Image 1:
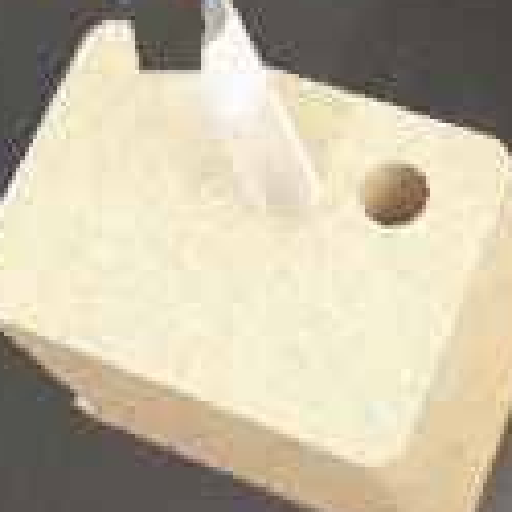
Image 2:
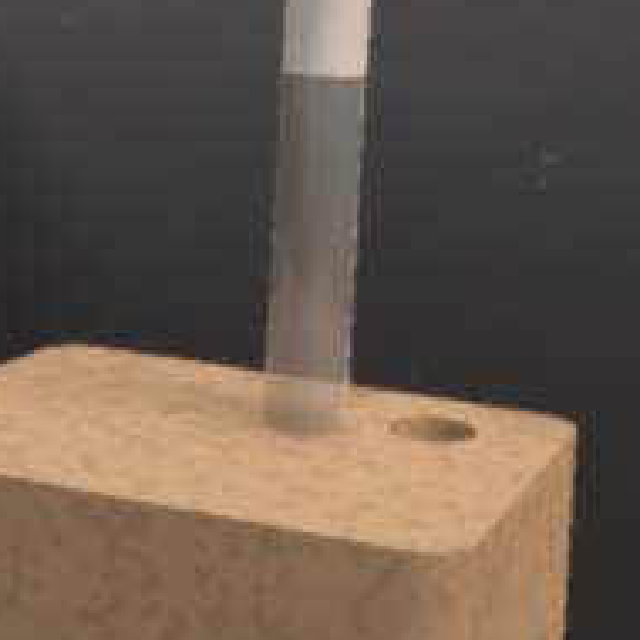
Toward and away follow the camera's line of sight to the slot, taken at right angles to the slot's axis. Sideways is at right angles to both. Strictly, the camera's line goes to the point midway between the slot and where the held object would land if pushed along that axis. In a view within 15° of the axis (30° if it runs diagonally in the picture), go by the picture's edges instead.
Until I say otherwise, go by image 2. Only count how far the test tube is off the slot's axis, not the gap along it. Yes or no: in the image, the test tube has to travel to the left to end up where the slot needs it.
No

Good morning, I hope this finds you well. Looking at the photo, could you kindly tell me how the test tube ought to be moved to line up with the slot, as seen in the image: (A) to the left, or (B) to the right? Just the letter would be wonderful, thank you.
B

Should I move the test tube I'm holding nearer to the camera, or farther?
I should move it farther.

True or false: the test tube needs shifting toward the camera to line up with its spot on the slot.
False
